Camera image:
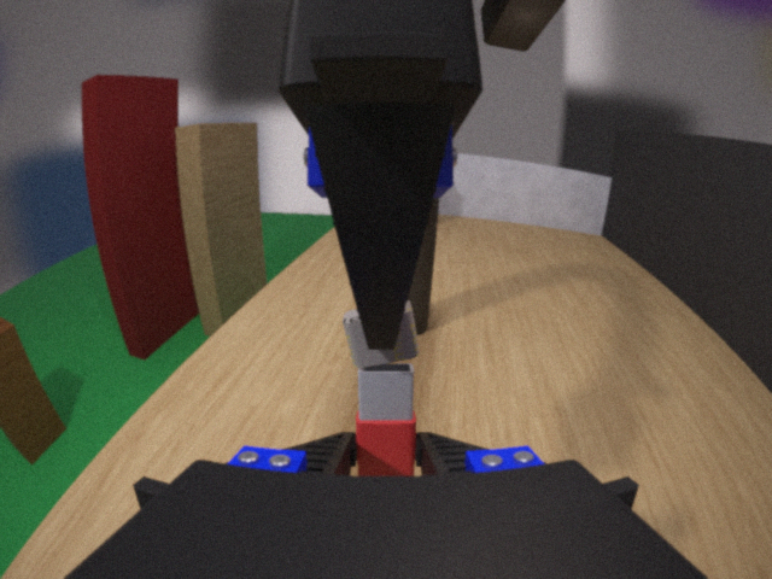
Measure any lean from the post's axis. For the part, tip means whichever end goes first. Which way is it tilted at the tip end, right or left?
right

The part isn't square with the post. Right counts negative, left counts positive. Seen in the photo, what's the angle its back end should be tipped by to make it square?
-11°

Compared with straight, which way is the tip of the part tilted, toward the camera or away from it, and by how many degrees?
Away from the camera, 9°
